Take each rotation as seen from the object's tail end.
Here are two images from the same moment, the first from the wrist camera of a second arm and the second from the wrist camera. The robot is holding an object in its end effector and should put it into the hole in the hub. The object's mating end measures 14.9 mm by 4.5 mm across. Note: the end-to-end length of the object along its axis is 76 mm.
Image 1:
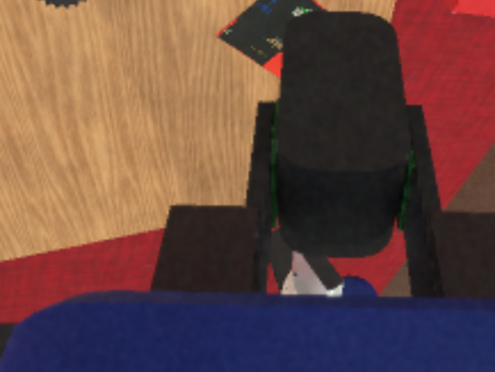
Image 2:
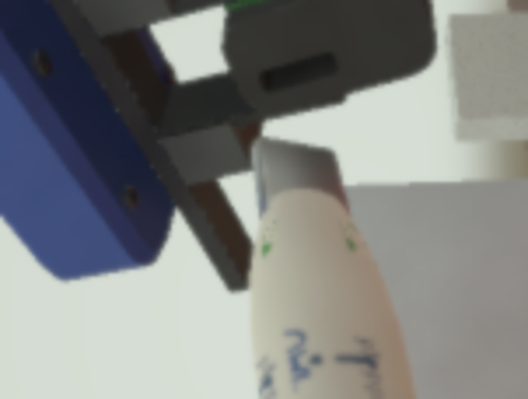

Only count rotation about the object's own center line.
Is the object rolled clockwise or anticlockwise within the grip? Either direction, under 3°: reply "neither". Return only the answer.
Clockwise
